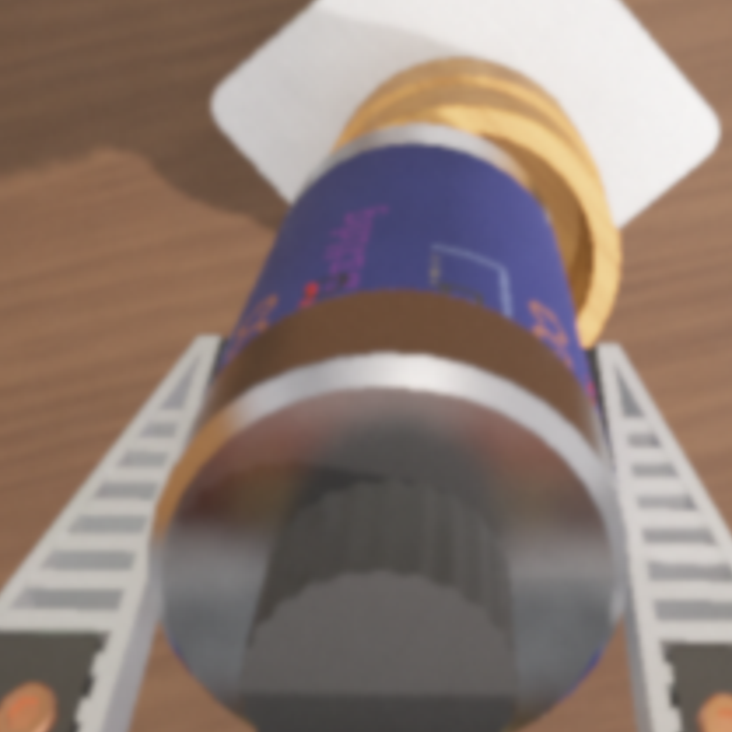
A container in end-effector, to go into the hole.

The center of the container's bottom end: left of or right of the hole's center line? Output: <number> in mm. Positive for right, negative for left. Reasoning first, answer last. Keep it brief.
Leading end at (419, 250), hole at (461, 261)
Gap along the axis ≈ 9.0 mm
Pushed straight in, it lands at (421, 235)
Its miss has a component of 41.9 px left
Scale that way ≈ 4.96 px/mm
Offset = 41.9 / 4.96 = 8.4 mm
=> -8.4
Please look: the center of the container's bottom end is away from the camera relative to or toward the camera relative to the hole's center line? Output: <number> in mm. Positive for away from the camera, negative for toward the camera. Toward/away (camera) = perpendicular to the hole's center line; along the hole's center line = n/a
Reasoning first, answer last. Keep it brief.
Leading end at (419, 250), hole at (461, 261)
Gap along the axis ≈ 9.0 mm
Pushed straight in, it lands at (421, 235)
Its miss has a component of 24.7 px toward the camera
Scale that way ≈ 4.76 px/mm
Offset = 24.7 / 4.76 = 5.2 mm
=> -5.2
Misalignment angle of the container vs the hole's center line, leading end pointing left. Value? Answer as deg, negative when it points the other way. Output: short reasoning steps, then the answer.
Leading end at (419, 250)
50 mm back along its center line: (404, 407)
If it were straight, that would be at (404, 376)
The difference has a component of 1.8 px right
At about 7.23 px/mm, that's 1.8 / 7.23 = 0.2 mm
Its tail end leans asin(0.2 / 50) = 0° that way
=> 0
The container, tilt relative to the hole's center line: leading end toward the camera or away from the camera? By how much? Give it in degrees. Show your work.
Leading end at (419, 250)
50 mm back along its center line: (404, 407)
If it were straight, that would be at (404, 376)
The difference has a component of 31.3 px away from the camera
At about 6.78 px/mm, that's 31.3 / 6.78 = 4.6 mm
Its tail end leans asin(4.6 / 50) = 5° that way, so its leading end points toward the camera
=> Toward, 5 deg
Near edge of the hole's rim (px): (468, 130)
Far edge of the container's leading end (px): (414, 362)
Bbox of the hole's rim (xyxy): [327, 130, 595, 387]
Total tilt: 5 deg
